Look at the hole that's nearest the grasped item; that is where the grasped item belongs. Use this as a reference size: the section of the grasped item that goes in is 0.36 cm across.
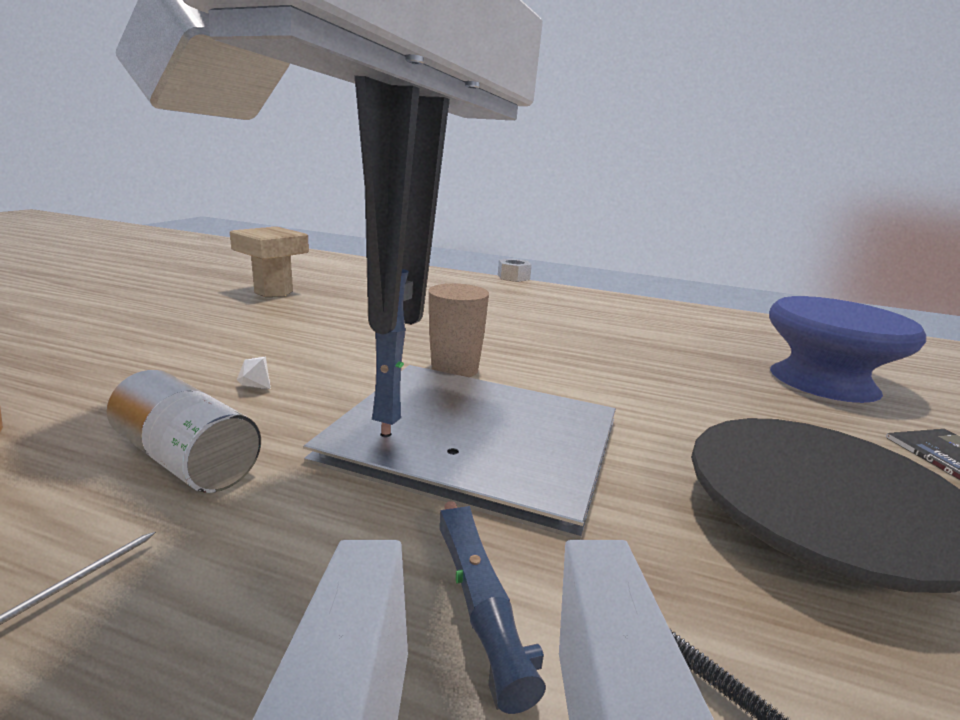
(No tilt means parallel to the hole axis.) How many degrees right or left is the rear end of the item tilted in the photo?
2° right.
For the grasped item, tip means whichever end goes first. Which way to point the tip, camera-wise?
Away from the camera.
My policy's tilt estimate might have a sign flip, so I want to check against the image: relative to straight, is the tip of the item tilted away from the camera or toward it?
The tip is tilted toward the camera.
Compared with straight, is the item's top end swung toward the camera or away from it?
The top end is swung away from the camera.
